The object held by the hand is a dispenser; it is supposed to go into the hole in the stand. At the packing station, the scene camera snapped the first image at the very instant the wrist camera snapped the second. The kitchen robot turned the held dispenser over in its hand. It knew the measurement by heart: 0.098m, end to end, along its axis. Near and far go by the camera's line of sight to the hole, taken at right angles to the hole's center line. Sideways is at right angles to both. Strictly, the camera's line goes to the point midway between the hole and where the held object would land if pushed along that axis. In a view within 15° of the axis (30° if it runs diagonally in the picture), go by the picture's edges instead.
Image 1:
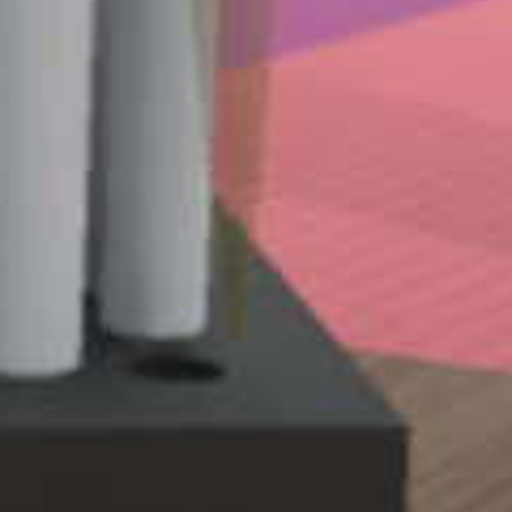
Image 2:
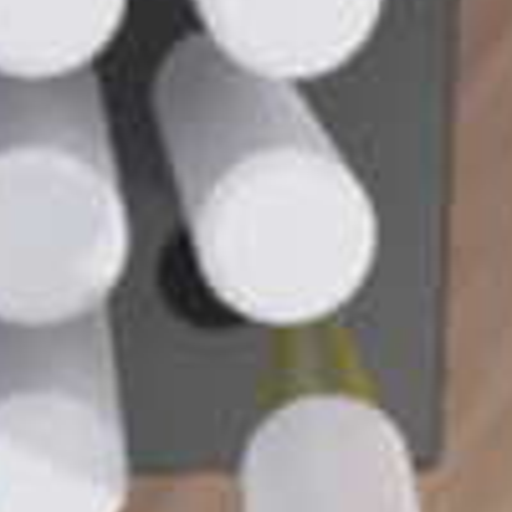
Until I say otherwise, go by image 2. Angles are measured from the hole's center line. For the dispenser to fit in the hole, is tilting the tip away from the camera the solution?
Yes
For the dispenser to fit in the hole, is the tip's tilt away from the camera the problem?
No
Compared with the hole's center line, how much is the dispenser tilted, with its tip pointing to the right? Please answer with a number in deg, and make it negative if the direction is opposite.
+6.0
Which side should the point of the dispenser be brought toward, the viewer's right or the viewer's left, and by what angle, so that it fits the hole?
The viewer's left, 6.0°
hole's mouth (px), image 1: (175, 369)
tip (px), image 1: (236, 335)
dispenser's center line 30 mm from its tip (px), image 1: (233, 63)
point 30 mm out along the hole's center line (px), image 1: (186, 89)
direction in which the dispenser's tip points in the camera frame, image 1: [0.02, 0.97, 0.26]
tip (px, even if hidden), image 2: (298, 251)
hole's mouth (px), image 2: (217, 273)
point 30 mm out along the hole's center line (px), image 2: (249, 371)
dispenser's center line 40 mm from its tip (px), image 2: (322, 442)
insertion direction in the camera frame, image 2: [-0.15, -0.31, 0.94]
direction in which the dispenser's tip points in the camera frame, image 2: [-0.07, -0.40, 0.91]
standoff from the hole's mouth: 3.1 mm
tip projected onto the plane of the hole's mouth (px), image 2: (294, 243)
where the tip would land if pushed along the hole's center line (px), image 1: (234, 363)
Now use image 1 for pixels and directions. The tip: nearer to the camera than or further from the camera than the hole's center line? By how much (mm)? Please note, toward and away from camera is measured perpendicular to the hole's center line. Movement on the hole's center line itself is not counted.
further, 3.9 mm
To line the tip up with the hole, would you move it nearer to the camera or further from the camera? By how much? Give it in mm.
nearer, 3.9 mm
